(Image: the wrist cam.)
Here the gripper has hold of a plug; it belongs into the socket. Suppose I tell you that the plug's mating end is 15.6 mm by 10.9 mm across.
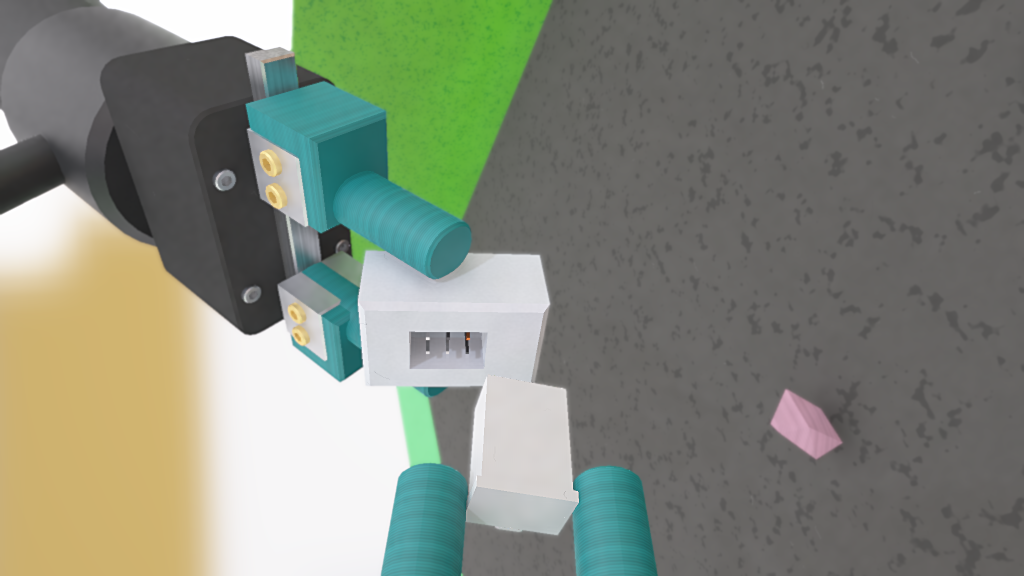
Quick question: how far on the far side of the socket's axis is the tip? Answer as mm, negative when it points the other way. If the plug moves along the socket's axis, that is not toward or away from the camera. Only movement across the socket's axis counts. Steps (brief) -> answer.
Tip at [519, 398], socket at [447, 351]
Gap along the axis ≈ 12.1 mm
Pushed straight in, it lands at [513, 353]
Its miss has a component of 7.5 px farther from the camera
Scale that way ≈ 3.28 px/mm
Offset = 7.5 / 3.28 = 2.3 mm
=> +2.3
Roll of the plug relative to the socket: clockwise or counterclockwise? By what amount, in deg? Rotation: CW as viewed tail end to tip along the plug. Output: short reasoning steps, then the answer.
Across its tip, its midline runs from [481, 391] to [557, 405]
Matched to the socket, that would run from [480, 395] to [558, 401]
So it's rolled about 9° clockwise
=> clockwise, 9 degrees
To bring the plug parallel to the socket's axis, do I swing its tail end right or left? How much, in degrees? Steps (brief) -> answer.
Tip at [519, 398]
20 mm back along its center line: [519, 490]
If it were straight, that would be at [531, 490]
The difference has a component of 12.5 px left
At about 5.82 px/mm, that's 12.5 / 5.82 = 2.1 mm
Its tail end leans asin(2.1 / 20) = 6° that way, so its tip points right
=> right, 6 degrees
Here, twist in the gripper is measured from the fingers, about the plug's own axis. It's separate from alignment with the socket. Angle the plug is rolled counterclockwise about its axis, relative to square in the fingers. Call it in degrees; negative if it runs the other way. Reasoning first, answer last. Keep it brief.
Across its tip, its midline runs from [481, 391] to [557, 405]
Square in the fingers, that would run from [480, 397] to [559, 398]
So it's rolled about 14° clockwise
=> -14
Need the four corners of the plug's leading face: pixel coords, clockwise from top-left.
[487, 373], [566, 387], [549, 421], [475, 408]
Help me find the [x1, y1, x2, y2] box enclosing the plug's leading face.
[475, 373, 566, 421]
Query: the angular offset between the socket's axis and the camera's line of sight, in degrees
46 degrees
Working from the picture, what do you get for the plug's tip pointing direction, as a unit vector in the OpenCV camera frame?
[0.01, -0.65, 0.76]
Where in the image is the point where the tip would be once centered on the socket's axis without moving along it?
[448, 396]
